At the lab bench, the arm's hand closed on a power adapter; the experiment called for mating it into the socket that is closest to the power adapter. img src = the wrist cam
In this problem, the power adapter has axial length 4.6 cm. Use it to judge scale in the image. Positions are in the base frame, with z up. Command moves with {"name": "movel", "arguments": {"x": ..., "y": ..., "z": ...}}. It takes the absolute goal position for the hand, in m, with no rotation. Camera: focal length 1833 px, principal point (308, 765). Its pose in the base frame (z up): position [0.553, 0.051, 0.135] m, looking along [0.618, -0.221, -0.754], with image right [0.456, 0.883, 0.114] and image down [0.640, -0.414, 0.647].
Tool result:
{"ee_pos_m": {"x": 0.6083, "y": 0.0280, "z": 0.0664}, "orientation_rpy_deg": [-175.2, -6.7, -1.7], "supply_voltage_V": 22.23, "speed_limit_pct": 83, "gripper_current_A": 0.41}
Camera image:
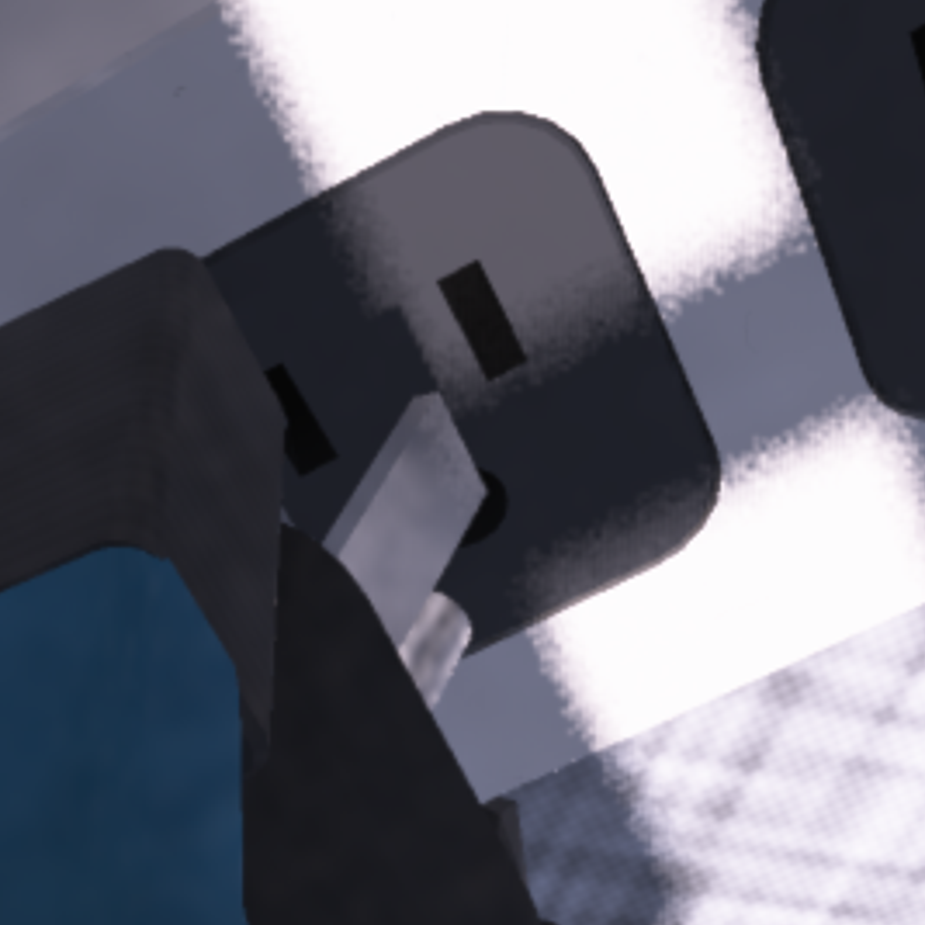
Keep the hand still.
{"name": "movel", "arguments": {"x": 0.6083, "y": 0.0280, "z": 0.0664}}
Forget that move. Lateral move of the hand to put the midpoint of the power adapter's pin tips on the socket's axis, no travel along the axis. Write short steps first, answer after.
Now at {"x": 0.6083, "y": 0.0280, "z": 0.0664}
Move by {"x": 0.0023, "y": 0.0029, "z": 0.0000}
x: 0.6083 + 0.0023 = 0.6106
y: 0.0280 + 0.0029 = 0.0309
z: 0.0664 + 0.0000 = 0.0664
Final answer: {"name": "movel", "arguments": {"x": 0.6106, "y": 0.0309, "z": 0.0664}}
